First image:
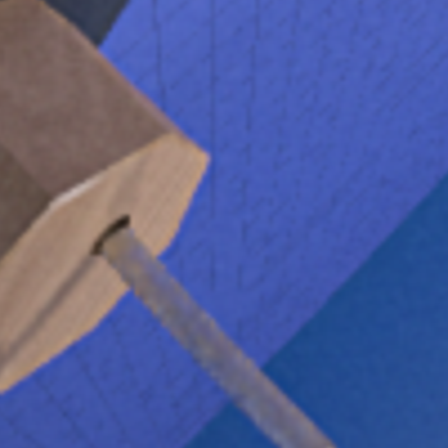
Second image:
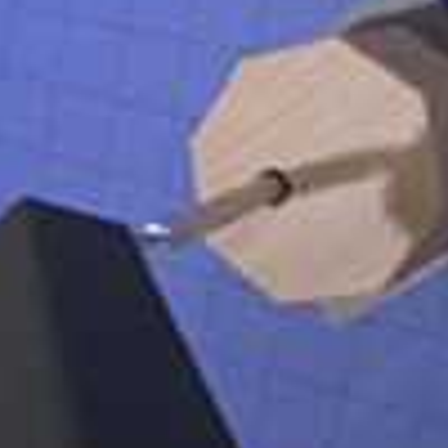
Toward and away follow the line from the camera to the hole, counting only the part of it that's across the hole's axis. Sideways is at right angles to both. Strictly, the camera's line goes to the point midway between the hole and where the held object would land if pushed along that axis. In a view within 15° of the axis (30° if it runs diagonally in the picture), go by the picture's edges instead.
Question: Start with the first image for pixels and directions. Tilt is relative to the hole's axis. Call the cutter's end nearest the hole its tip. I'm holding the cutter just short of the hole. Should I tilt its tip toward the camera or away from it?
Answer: Toward the camera.
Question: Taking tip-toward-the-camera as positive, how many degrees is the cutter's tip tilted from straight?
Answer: -3 degrees
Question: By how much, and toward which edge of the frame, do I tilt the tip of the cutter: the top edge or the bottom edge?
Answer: 4° toward the bottom edge
